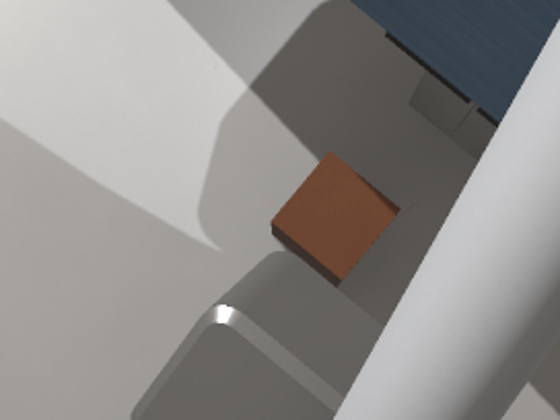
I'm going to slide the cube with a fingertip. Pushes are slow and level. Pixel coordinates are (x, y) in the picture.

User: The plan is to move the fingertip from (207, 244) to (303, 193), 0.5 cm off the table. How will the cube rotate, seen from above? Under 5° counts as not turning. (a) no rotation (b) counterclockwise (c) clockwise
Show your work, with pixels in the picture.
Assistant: In the picture, it goes mostly right.
The center of mass is at (333, 222). Projected to the push's height, it's at (331, 226).
The push's line passes above the center of mass.
Pushing right, above the center of mass, turns it clockwise.
Answer: c
